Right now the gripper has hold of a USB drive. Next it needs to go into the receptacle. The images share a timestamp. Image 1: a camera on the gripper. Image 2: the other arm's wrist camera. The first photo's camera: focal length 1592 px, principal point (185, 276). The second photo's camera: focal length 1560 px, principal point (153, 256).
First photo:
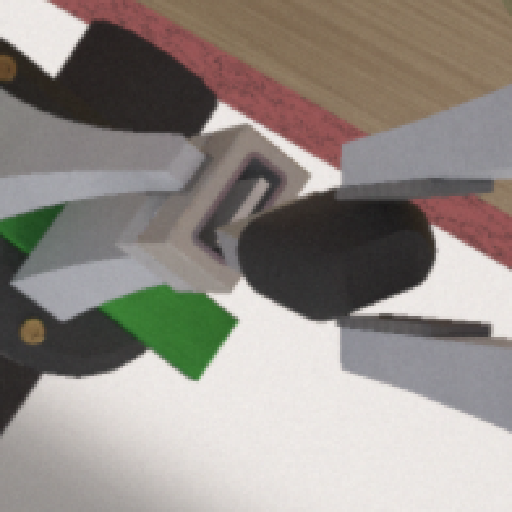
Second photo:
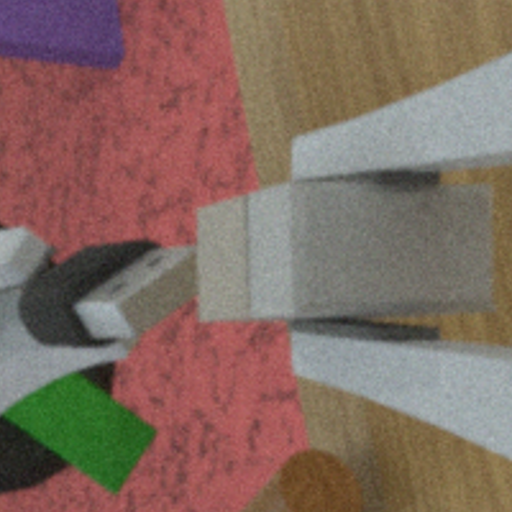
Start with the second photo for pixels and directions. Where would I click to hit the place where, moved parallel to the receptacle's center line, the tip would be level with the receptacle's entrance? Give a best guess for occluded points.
(240, 280)
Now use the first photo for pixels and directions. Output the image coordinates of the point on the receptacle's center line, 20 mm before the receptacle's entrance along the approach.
(300, 202)
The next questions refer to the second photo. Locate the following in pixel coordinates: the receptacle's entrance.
(286, 265)
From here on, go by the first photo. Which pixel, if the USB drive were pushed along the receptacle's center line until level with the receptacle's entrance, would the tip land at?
(209, 232)
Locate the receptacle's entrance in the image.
(239, 208)
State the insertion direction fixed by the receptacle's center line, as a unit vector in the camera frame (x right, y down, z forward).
[-0.29, -0.01, 0.96]
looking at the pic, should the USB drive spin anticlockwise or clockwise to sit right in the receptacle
anticlockwise
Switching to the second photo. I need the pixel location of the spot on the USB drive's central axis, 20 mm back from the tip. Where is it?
(96, 294)
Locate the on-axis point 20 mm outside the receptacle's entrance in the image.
(215, 276)
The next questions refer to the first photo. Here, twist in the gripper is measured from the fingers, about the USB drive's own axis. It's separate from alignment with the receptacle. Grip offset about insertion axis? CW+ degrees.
-21°
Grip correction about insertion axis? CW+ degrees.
+21°
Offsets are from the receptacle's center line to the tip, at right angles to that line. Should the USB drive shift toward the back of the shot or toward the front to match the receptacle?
Toward the back
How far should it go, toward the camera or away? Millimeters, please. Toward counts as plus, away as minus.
-4 mm
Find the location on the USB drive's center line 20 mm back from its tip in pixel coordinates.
(333, 251)
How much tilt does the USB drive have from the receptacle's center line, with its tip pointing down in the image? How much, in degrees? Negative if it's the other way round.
-7
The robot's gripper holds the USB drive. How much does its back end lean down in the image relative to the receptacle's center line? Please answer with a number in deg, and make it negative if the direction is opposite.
7
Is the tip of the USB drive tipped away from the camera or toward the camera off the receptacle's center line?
away
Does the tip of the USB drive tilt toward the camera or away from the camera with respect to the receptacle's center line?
away
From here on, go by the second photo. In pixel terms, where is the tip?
(169, 290)
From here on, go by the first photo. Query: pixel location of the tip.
(272, 228)
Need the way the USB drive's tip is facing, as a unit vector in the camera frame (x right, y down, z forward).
[-0.23, -0.13, 0.96]
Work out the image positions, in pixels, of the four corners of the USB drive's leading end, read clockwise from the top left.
(214, 228), (317, 189), (329, 228), (227, 268)
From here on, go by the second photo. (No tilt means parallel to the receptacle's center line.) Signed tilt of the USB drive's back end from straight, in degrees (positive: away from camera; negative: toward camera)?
-7°
